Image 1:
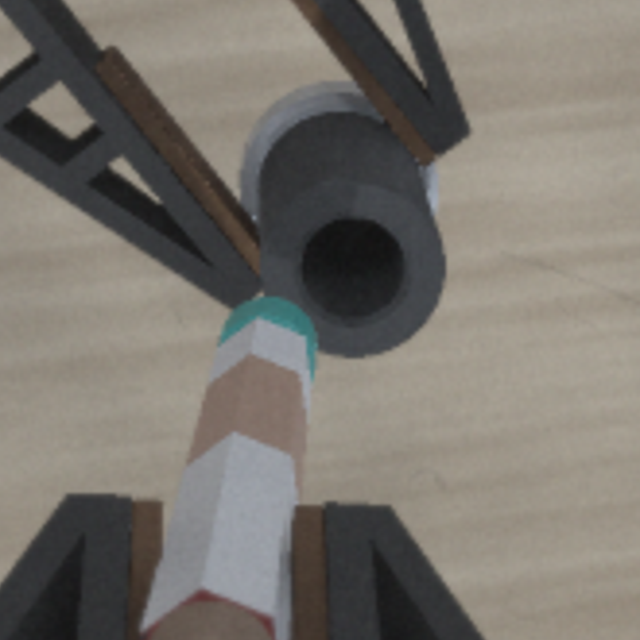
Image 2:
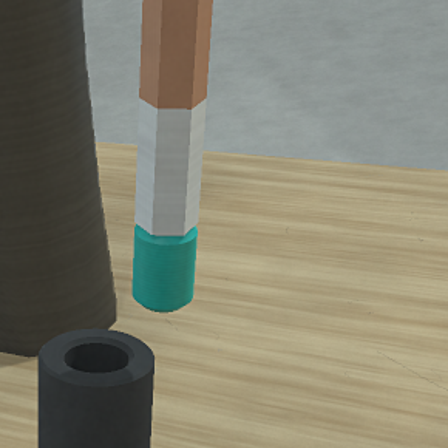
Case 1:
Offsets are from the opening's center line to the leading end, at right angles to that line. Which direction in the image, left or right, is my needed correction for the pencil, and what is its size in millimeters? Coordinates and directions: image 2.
Left, 8 mm
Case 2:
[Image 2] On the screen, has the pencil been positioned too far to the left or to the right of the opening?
It has been positioned too far to the right.
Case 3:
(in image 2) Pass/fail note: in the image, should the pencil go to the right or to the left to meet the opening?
To the left
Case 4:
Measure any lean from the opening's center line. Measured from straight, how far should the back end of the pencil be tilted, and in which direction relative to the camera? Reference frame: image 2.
4°, away from the camera
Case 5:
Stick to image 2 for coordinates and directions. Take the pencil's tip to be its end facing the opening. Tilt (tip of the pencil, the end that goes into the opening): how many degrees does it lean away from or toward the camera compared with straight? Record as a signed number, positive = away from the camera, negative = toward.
4°
